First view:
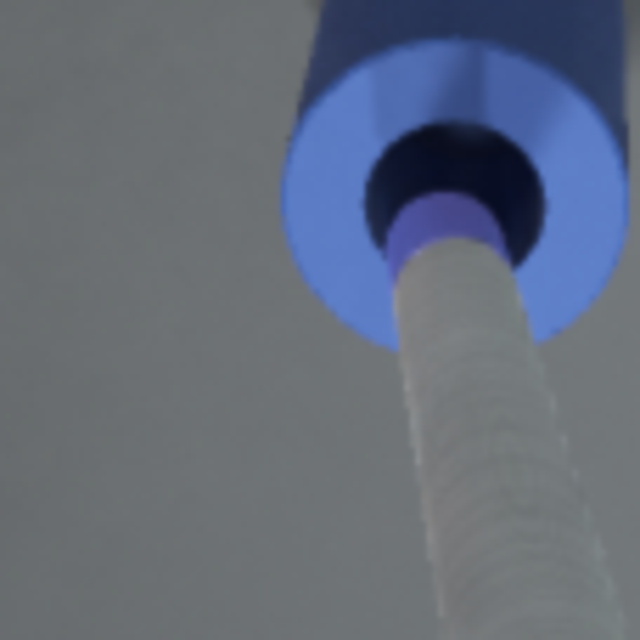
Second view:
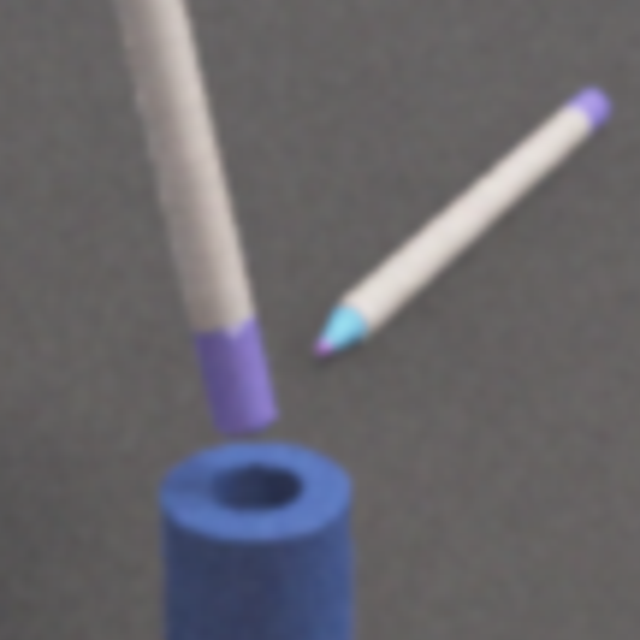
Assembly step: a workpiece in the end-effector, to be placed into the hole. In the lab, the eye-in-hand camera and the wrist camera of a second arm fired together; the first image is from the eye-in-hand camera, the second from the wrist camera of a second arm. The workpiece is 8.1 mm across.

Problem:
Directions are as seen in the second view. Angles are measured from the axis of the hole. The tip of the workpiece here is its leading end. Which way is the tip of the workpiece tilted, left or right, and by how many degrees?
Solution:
Right, 11 degrees
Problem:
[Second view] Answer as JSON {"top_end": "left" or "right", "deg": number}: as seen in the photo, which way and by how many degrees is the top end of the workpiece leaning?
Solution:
{"top_end": "left", "deg": 11}
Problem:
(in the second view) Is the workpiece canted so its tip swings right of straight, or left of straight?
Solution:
Right
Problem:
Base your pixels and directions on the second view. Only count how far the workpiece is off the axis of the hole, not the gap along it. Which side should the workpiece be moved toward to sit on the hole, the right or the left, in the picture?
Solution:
right
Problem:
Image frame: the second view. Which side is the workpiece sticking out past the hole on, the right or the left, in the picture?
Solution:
left
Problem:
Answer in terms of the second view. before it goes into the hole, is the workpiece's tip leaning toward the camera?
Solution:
yes
